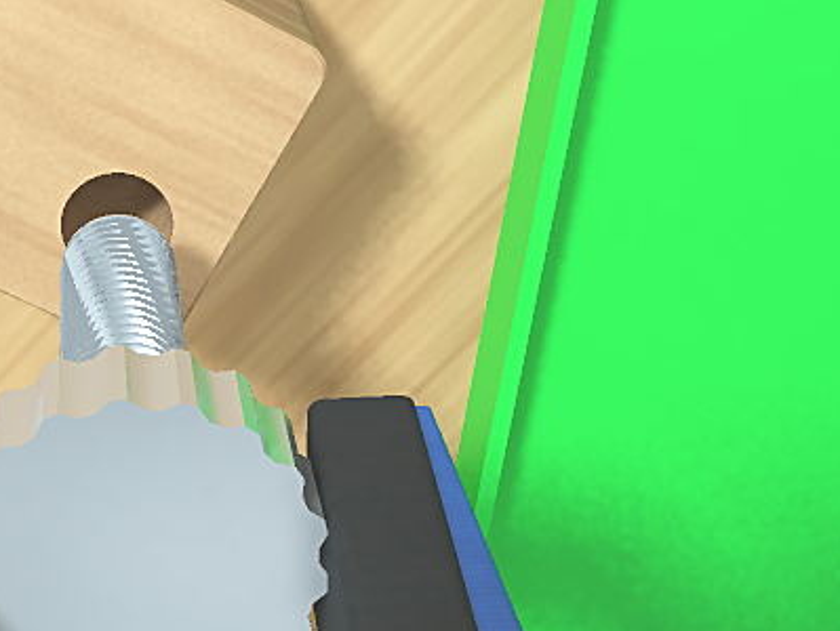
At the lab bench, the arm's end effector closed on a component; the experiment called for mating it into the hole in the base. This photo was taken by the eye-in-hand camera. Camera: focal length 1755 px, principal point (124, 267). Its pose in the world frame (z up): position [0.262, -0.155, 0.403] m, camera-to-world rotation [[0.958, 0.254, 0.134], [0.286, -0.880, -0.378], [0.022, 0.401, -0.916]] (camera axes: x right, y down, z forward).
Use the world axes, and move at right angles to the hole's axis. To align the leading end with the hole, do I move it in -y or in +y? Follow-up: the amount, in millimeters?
-y, 1 mm
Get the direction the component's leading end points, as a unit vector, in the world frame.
[0.00, 0.00, -1.00]
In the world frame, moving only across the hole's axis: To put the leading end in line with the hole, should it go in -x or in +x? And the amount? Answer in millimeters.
0 mm
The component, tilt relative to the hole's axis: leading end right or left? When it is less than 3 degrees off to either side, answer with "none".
none
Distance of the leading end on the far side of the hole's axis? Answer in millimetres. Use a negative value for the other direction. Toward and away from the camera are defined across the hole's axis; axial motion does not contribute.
-1
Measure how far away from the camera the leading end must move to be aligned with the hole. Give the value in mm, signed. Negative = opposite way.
1
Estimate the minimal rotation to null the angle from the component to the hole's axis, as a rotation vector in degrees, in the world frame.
[0, 0, 0]
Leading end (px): (118, 264)
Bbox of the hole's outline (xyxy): [60, 172, 173, 276]
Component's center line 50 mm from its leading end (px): (132, 521)
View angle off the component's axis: 23 degrees
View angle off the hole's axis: 22 degrees
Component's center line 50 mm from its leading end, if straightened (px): (129, 523)
